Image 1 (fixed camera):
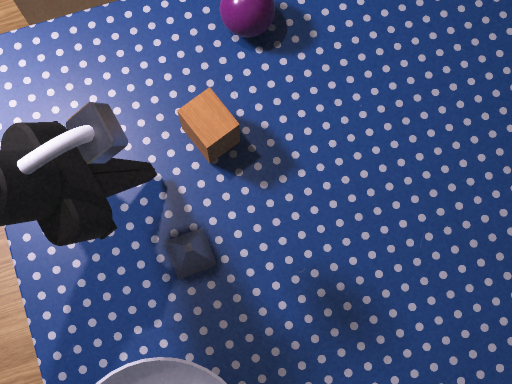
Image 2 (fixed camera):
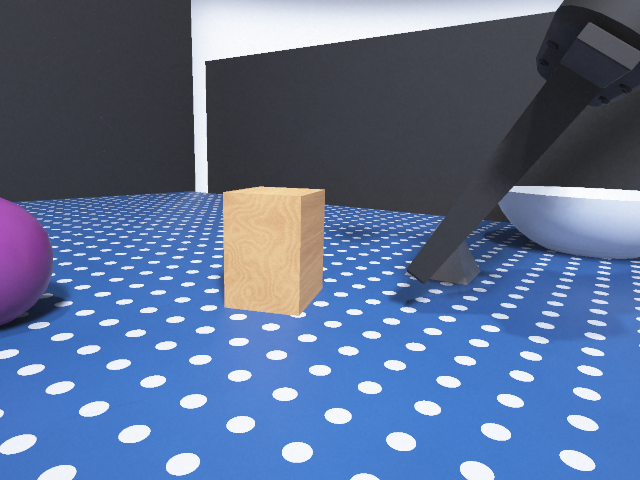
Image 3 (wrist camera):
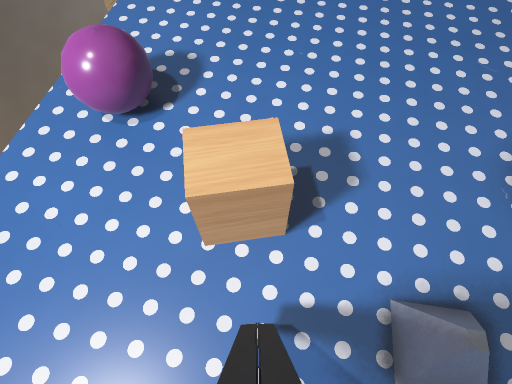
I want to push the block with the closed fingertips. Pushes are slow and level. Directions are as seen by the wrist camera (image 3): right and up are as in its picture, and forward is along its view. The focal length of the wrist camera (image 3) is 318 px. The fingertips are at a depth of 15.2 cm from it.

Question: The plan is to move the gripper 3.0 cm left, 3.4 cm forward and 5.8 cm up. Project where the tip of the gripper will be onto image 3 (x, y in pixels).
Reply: (205, 210)

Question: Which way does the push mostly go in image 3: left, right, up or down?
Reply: up

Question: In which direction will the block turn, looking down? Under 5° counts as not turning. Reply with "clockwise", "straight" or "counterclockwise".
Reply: clockwise

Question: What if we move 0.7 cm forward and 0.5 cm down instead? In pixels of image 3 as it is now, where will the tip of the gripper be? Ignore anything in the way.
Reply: (257, 337)

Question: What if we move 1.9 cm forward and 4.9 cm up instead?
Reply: (257, 227)

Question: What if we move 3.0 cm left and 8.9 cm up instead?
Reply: (194, 149)
